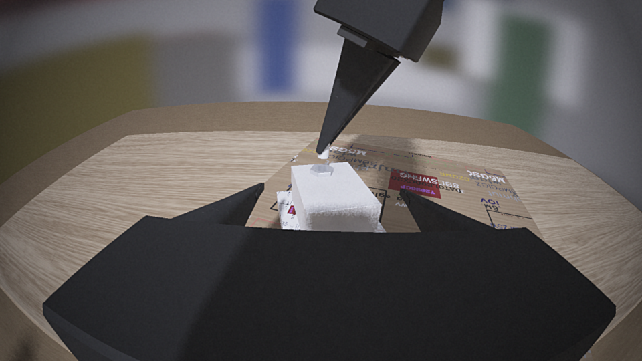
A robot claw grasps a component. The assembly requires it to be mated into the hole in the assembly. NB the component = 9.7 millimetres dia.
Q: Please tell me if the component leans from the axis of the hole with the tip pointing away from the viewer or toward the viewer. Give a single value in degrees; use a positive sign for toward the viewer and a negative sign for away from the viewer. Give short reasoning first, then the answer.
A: If it were straight, the component would be seen about 68° from end-on
It's seen about 69° from end-on
Its top leans 69 - 68 = 1° away from the viewer, so its tip points toward the viewer
Answer: +1

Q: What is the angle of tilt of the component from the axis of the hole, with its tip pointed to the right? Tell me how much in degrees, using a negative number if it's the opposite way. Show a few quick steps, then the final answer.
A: Tip at [323, 156]
10 mm back along its center line: [323, 146]
If it were straight, that would be at [323, 146]
The difference has a component of 0.5 px to the right
At about 1.14 px/mm, that's 0.5 / 1.14 = 0.4 mm
Its top leans asin(0.4 / 10) = 2° that way, so its tip points to the left
Answer: -2
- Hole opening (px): [321, 168]
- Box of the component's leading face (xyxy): [317, 155, 328, 158]
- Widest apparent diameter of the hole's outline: 14 px
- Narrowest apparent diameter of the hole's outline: 6 px
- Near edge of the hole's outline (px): [321, 171]
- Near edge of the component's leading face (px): [323, 158]
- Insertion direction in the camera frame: [-0.04, 0.88, 0.47]
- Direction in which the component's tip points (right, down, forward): [-0.08, 0.89, 0.45]
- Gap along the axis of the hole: 12.0 mm
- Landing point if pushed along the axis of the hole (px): [322, 169]
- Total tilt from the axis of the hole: 3°
